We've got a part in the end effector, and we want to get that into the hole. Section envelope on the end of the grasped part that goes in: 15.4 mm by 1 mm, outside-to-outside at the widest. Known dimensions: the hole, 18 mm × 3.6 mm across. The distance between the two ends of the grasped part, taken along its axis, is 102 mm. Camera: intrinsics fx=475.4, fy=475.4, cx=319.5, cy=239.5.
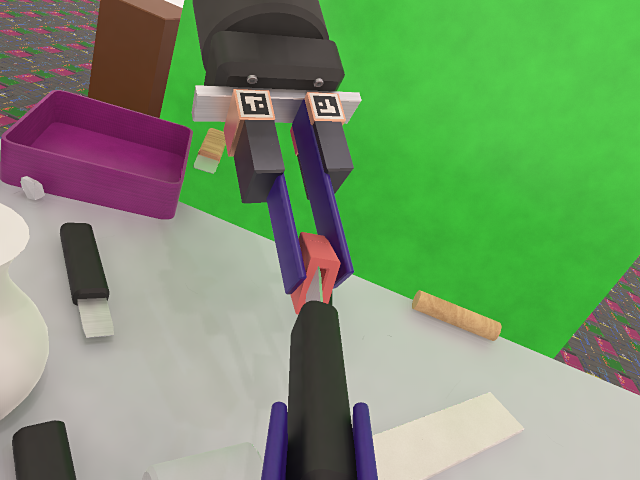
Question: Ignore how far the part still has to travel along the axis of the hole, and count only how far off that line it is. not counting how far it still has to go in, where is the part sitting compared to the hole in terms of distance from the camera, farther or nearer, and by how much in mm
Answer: nearer, 8 mm
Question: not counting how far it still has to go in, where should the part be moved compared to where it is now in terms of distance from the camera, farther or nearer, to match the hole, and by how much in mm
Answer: farther, 8 mm
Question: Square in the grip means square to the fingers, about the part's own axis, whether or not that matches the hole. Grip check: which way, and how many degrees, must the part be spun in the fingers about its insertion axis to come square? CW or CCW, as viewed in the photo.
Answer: CCW 20°
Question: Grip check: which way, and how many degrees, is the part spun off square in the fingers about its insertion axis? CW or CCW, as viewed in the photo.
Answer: CW 20°
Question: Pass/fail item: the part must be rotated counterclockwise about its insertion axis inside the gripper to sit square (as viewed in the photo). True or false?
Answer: True
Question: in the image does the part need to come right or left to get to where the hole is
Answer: right
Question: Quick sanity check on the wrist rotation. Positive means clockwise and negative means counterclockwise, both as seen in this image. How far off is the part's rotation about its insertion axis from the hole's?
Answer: 5°
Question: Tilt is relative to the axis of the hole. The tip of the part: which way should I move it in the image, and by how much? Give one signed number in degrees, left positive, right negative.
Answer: 9°
